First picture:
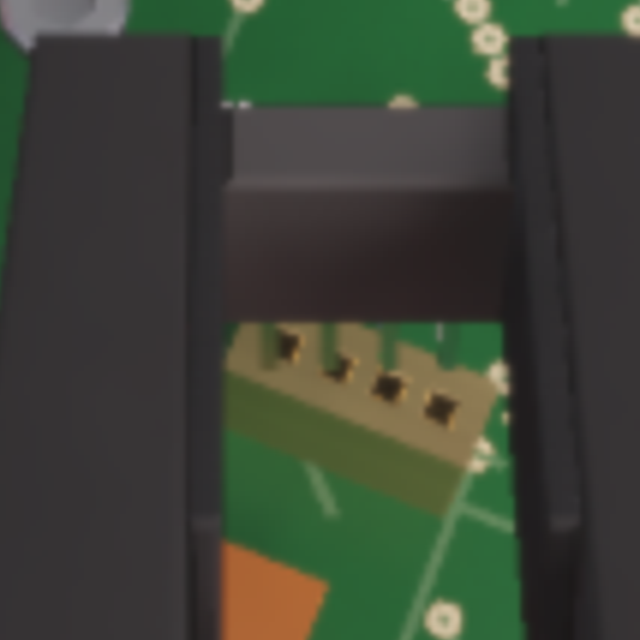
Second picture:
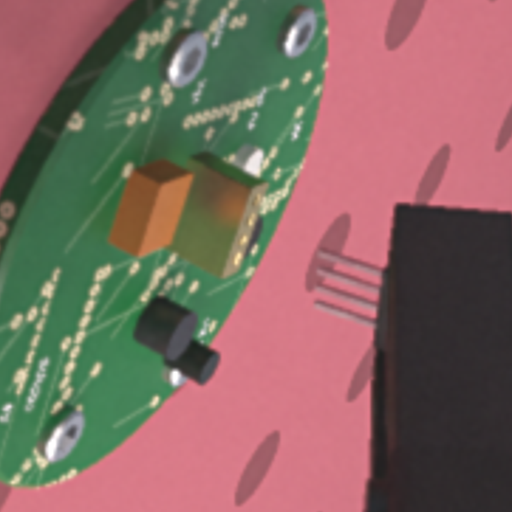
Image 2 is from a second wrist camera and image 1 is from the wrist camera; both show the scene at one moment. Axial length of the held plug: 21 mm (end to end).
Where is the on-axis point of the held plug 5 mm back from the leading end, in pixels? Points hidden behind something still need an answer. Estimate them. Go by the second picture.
(358, 291)
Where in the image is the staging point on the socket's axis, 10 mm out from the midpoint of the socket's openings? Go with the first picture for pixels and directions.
(385, 308)
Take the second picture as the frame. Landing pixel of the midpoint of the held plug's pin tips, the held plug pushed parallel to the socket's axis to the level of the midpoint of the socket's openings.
(233, 234)
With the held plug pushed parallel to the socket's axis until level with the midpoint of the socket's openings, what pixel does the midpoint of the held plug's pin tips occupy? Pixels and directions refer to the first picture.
(332, 435)
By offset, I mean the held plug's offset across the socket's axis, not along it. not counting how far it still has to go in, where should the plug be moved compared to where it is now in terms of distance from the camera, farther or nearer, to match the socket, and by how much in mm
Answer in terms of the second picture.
farther, 3 mm
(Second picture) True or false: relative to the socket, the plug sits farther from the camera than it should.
False
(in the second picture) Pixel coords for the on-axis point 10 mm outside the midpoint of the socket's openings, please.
(319, 268)
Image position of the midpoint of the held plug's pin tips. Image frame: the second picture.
(317, 277)
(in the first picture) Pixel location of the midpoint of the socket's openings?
(362, 375)
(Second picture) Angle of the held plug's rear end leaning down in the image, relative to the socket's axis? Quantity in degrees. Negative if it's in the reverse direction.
-8
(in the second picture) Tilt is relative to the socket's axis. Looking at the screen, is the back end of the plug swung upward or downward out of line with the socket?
upward
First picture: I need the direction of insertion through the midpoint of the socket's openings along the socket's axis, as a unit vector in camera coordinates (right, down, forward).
[-0.08, 0.46, 0.88]
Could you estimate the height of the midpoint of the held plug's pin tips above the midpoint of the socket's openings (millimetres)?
11
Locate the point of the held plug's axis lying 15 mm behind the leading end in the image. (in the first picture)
(365, 207)
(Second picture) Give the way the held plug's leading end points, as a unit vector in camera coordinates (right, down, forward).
[-0.93, -0.28, 0.24]
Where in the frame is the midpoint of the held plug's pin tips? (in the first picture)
(357, 362)
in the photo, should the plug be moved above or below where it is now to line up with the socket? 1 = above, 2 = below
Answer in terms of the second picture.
1
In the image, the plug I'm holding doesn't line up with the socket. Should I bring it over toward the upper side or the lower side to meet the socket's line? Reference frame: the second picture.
upper
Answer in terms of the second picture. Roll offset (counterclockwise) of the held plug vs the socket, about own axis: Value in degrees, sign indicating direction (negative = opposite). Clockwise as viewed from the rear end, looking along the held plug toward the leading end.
21
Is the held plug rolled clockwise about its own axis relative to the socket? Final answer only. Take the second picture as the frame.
No
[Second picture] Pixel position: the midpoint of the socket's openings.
(245, 230)
